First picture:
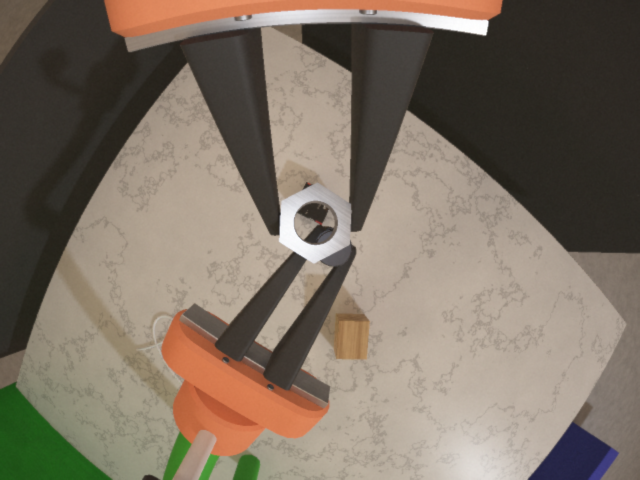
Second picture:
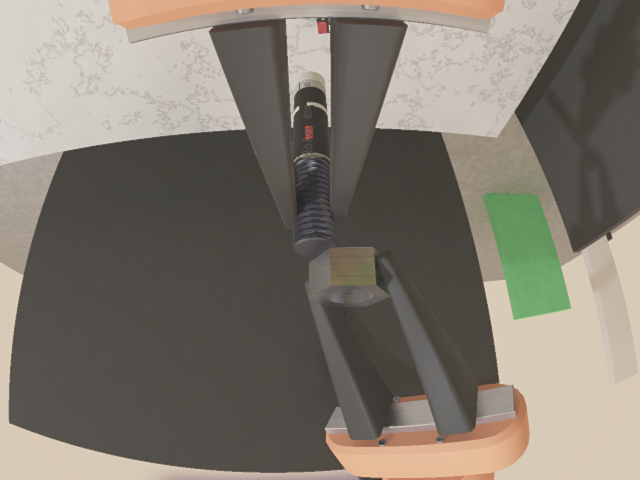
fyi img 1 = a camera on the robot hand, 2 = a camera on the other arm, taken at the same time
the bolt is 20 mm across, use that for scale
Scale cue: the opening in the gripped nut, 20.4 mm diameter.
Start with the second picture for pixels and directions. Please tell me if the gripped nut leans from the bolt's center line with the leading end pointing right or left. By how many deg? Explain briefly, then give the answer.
Leading end at (348, 262)
10 mm back along its center line: (349, 282)
If it were straight, that would be at (350, 282)
The difference has a component of 0.8 px left
At about 2.2 px/mm, that's 0.8 / 2.2 = 0.4 mm
Its back end leans asin(0.4 / 10) = 2° that way, so its leading end points right
Answer: 2 degrees right
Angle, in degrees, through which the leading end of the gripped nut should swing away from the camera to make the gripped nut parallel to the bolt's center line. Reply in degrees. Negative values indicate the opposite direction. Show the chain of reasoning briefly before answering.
If it were straight, the gripped nut would be seen about 66° from end-on
It's seen about 67° from end-on
Its back end leans 67 - 66 = 1° away from the camera, so its leading end points toward the camera
Answer: 1
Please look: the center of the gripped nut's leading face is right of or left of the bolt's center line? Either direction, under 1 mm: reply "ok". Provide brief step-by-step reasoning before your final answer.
Leading end at (348, 262), bolt at (314, 248)
Gap along the axis ≈ 4.6 mm
Pushed straight on, it lands at (348, 253)
Its miss has a component of 33.1 px right
Scale that way ≈ 2.16 px/mm
Offset = 33.1 / 2.16 = 15.3 mm
Answer: right
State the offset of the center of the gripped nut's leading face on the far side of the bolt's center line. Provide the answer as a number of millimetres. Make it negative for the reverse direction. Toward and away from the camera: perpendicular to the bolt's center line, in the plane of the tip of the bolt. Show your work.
Leading end at (348, 262), bolt at (314, 248)
Gap along the axis ≈ 4.6 mm
Pushed straight on, it lands at (348, 253)
Its miss has a component of 6.4 px away from the camera
Scale that way ≈ 0.96 px/mm
Offset = 6.4 / 0.96 = 6.7 mm
Answer: 6.7
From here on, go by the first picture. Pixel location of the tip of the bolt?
(333, 248)
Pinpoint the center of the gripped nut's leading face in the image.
(314, 223)
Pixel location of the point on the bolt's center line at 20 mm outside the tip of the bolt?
(336, 251)
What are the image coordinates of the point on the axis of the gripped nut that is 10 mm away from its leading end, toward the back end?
(315, 222)
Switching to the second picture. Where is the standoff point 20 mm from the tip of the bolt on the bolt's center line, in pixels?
(316, 290)
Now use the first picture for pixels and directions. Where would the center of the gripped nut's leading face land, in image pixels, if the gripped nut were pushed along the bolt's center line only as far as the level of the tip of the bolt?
(314, 223)
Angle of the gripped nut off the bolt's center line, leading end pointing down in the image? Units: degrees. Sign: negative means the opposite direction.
0
